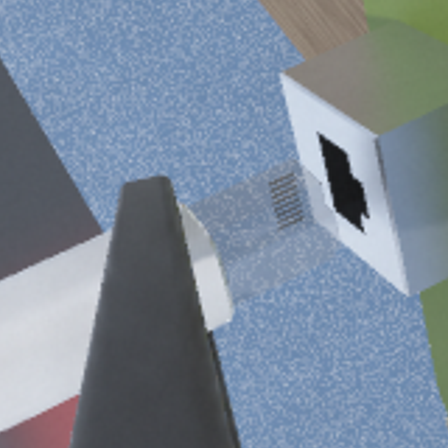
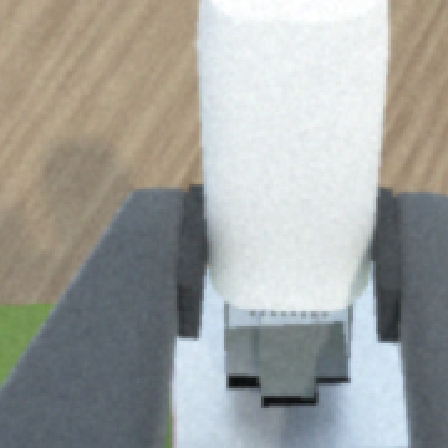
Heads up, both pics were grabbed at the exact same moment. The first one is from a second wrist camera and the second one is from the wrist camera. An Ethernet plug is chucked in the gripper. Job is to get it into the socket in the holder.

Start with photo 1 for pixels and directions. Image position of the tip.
(315, 207)
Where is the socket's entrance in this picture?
(340, 182)
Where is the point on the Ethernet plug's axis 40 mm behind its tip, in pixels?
(14, 349)
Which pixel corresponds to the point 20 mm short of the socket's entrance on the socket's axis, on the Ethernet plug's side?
(199, 251)
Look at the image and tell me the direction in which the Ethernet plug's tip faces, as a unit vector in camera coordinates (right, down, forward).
[0.90, -0.40, 0.19]
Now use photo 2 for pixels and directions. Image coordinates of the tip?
(288, 347)
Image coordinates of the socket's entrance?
(286, 354)
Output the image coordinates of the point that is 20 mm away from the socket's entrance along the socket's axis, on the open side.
(288, 237)
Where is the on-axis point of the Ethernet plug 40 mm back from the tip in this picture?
(292, 65)
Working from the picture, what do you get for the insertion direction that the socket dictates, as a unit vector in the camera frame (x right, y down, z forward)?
[0.01, 0.64, 0.77]
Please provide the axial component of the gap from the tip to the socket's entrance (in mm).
5.0 mm
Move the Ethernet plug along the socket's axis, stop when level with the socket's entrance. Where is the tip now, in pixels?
(287, 374)
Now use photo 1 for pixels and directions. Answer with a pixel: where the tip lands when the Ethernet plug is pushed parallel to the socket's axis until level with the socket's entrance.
(350, 190)
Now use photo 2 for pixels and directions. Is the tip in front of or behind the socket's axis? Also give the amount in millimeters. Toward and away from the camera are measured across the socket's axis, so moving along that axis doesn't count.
in front, 2.2 mm
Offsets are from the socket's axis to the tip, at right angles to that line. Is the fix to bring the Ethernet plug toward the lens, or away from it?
Away from the lens, 2.2 mm.
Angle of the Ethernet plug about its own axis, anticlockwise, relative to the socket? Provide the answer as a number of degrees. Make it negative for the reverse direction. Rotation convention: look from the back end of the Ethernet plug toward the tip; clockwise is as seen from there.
-5
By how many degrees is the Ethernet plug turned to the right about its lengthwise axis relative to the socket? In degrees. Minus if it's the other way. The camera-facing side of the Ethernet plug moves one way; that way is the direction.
-5
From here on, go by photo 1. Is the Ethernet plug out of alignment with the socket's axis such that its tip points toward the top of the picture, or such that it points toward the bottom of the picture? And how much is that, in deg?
down, 1°
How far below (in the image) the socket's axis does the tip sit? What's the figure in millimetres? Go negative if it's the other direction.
1.3
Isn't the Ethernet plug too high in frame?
No
